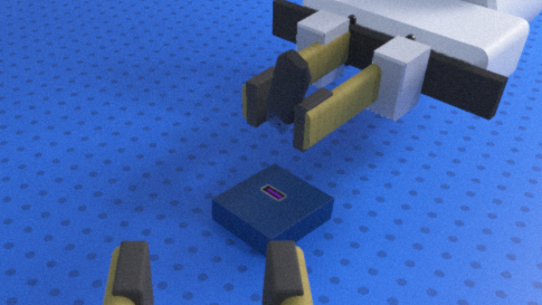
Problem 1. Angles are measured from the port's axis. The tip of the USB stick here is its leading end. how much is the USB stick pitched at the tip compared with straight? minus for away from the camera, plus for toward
-31°

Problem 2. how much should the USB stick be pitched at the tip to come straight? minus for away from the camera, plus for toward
+31°

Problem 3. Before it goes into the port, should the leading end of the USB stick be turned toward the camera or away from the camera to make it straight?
toward

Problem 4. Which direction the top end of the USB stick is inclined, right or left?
It is inclined to the right.

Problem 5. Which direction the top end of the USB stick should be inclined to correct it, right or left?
It should be inclined to the left.

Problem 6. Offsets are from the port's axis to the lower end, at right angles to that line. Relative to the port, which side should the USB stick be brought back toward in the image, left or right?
Right
